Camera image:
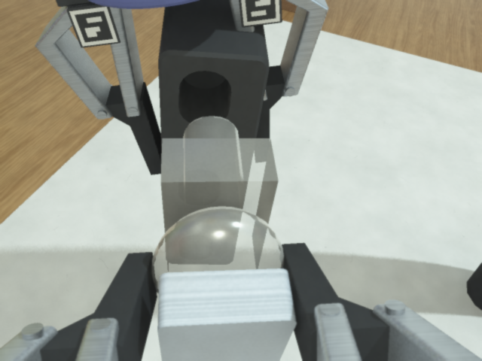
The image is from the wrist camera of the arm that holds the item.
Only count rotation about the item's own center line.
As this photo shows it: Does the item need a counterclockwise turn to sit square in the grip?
yes
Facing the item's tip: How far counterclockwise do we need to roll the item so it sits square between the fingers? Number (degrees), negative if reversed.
-5
